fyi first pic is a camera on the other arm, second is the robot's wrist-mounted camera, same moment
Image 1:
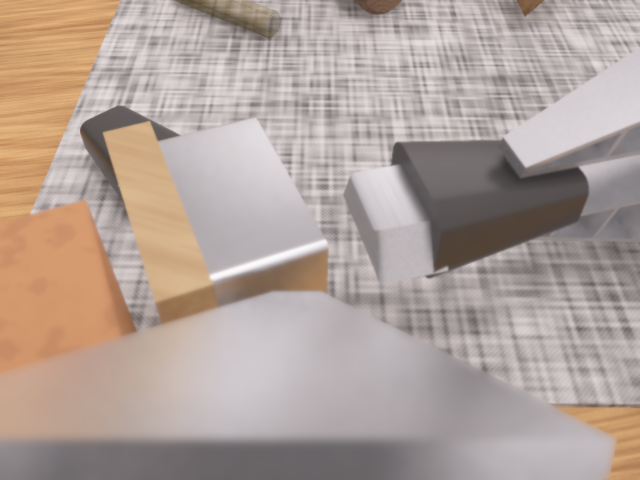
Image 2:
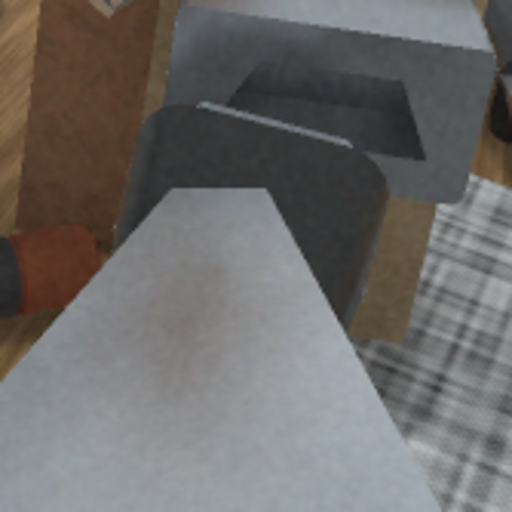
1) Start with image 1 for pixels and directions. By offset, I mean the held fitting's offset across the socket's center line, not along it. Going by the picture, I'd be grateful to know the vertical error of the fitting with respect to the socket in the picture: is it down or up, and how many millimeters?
Down, 5.5 mm
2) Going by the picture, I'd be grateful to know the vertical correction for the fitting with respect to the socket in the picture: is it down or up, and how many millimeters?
Up, 5.5 mm
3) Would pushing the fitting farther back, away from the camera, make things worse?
No
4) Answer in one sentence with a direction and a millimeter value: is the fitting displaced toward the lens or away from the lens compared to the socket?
It is displaced 4.5 mm toward the lens.
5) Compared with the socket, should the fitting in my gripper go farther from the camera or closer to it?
It should go farther from the camera.
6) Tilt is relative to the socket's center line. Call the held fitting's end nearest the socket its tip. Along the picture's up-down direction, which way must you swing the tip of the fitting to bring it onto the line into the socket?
Downward
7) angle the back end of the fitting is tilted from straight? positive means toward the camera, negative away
+6°
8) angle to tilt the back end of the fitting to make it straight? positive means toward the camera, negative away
-6°
